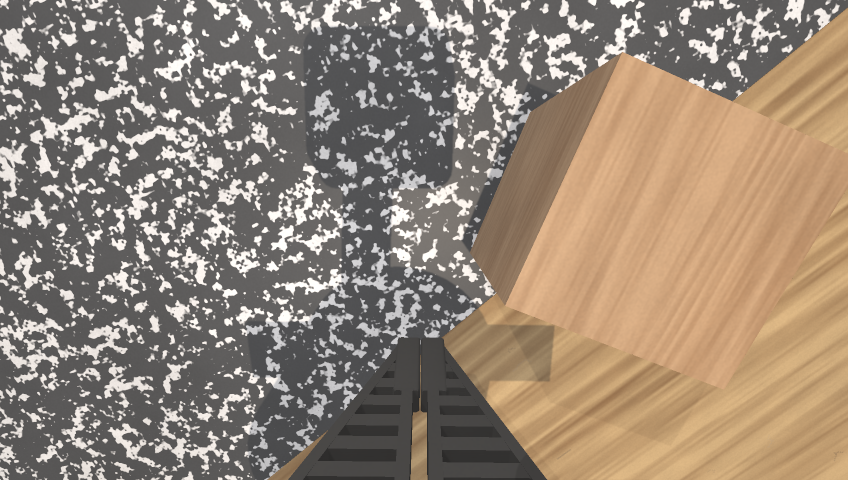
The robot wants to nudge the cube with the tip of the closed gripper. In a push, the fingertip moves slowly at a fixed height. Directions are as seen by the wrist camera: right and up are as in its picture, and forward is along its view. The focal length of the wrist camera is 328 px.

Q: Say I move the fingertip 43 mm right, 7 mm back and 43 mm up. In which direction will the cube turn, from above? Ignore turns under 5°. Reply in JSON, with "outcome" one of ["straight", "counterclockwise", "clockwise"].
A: {"outcome": "clockwise"}

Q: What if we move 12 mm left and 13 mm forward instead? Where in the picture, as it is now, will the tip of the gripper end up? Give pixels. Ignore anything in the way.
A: (390, 337)

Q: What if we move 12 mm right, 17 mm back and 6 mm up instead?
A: (462, 345)
